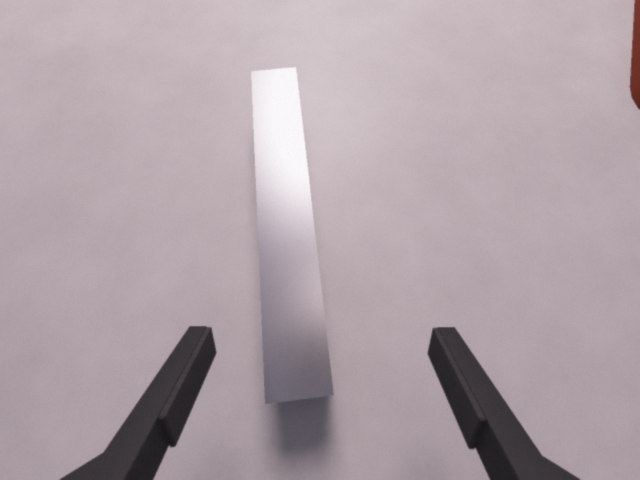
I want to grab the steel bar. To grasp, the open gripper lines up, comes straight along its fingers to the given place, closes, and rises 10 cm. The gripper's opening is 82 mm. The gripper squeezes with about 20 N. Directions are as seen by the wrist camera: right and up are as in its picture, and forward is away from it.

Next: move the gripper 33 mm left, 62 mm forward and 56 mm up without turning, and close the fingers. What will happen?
It's held firmly, and lifts cleanly.

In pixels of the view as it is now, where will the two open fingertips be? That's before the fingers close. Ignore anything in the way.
(199, 210) and (334, 210)

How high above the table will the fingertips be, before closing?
17 mm

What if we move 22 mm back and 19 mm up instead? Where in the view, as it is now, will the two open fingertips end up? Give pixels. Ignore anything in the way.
(188, 303) and (456, 304)

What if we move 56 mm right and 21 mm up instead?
(361, 285) and (576, 285)
